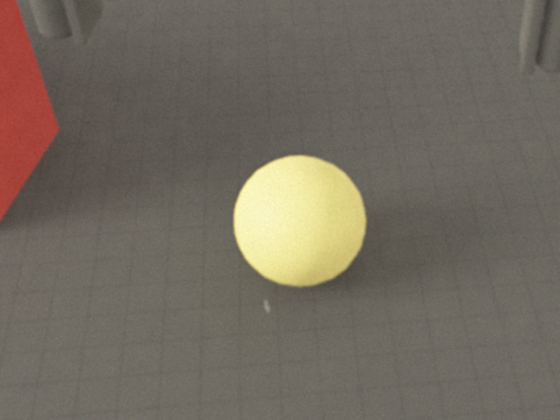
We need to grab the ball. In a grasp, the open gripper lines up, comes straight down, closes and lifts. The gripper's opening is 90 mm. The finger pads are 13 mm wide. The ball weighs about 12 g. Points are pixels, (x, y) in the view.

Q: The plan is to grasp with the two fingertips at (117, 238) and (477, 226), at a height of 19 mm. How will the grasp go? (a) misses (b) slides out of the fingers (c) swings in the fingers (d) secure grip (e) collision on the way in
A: d
